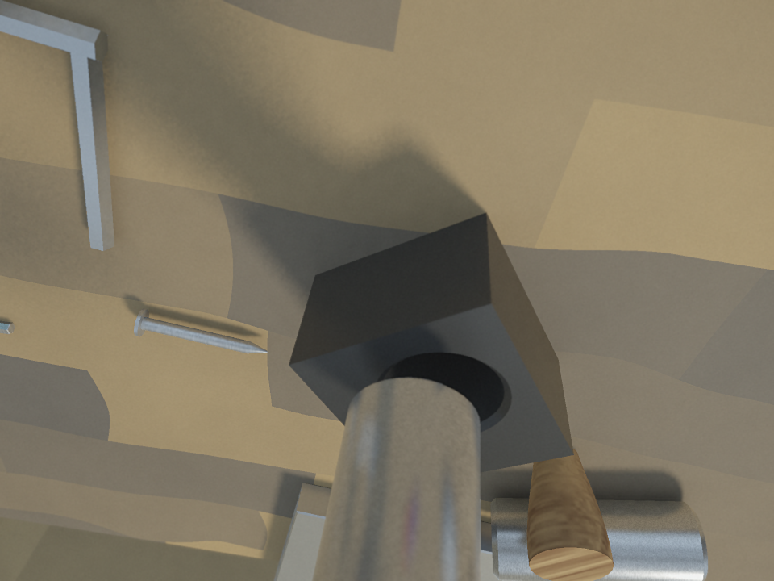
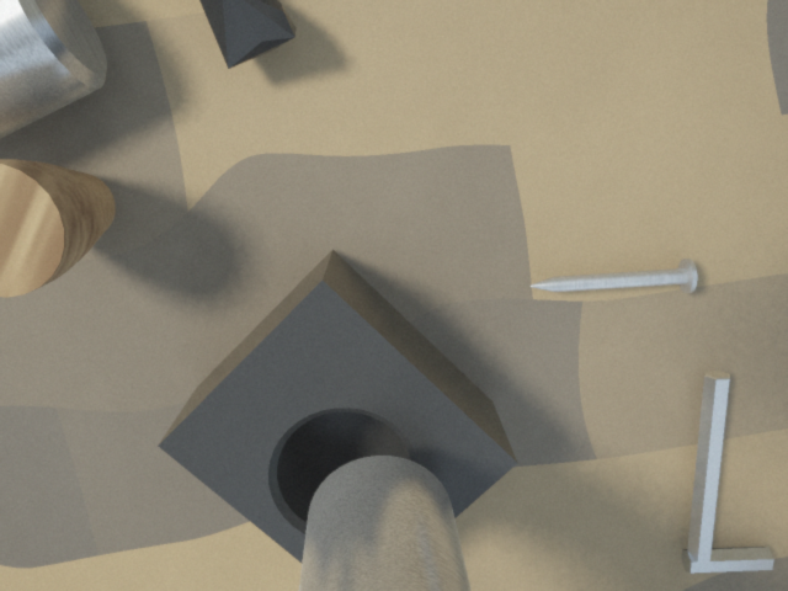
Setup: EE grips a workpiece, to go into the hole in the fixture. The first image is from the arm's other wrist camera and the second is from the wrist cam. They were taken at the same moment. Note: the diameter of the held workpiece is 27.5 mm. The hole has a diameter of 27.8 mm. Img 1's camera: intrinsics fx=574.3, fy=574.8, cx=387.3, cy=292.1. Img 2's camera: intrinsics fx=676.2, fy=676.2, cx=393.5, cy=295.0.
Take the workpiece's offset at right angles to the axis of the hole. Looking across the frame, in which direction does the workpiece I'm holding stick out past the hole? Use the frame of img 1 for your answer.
To the left.
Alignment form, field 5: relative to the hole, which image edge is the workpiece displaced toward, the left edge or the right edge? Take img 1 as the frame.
Left edge
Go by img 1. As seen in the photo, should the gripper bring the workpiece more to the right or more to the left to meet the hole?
It should bring it more to the right.
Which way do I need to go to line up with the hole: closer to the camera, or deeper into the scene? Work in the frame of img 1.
Deeper into the scene.
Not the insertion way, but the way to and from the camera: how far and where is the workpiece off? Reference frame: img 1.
5.1 mm too close to the camera
